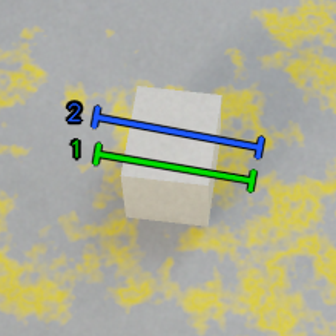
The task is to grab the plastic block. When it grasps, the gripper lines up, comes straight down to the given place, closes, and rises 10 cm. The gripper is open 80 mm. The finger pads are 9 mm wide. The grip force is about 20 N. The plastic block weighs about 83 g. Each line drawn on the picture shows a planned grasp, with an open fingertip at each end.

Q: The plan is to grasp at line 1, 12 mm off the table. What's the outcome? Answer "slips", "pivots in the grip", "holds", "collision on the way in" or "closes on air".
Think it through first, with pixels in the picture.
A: Open fingertips: (97, 154) and (252, 180)
Way in: clear.
The fingers overlap it by 32 mm from their tips.
Width at the pads: 42 mm
Once gripped, the pads press on it head-on.
Weight: about 83 g
Center of mass: (173, 157), 1 mm horizontally from the middle of where it's gripped
The pads can hold that.
Answer: holds
